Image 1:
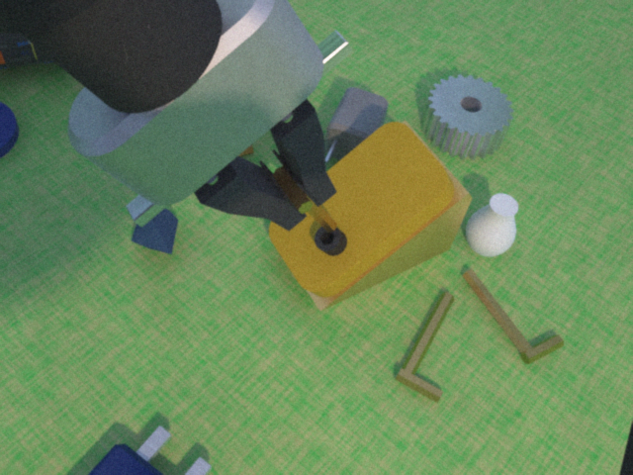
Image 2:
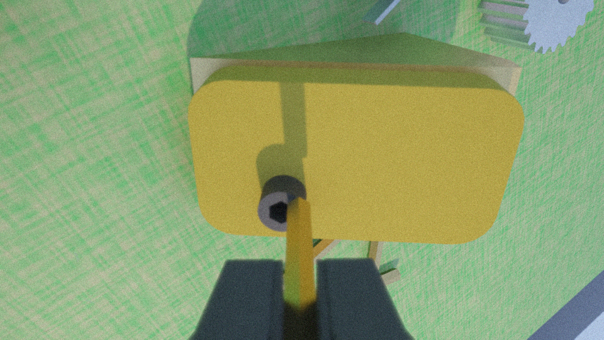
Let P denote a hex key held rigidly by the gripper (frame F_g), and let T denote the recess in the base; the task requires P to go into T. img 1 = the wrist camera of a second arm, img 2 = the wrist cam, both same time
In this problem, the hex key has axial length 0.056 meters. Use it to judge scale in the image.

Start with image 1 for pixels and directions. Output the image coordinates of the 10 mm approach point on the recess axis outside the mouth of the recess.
[318, 231]
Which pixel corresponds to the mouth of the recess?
[327, 237]
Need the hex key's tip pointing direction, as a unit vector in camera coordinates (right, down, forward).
[0.40, 0.37, 0.84]
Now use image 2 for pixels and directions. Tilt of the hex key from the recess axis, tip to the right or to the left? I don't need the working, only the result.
left
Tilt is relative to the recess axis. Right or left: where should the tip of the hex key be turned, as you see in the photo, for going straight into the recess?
right
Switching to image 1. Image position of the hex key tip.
[331, 226]
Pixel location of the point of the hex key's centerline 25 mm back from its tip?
[310, 204]
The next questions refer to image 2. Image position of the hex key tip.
[298, 207]
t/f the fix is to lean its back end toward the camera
false
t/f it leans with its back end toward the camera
true
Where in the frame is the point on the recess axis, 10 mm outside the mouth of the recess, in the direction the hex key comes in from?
[277, 235]
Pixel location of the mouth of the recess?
[281, 212]
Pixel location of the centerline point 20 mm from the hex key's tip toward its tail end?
[299, 252]
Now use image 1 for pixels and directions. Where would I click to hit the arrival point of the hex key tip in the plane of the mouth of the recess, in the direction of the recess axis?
[332, 226]
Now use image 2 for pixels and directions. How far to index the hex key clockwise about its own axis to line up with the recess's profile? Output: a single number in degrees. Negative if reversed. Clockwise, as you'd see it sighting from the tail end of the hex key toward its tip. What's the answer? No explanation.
1
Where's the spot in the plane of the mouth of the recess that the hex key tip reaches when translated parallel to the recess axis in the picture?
[299, 204]
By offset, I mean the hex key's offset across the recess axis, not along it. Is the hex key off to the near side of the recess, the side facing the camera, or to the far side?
near
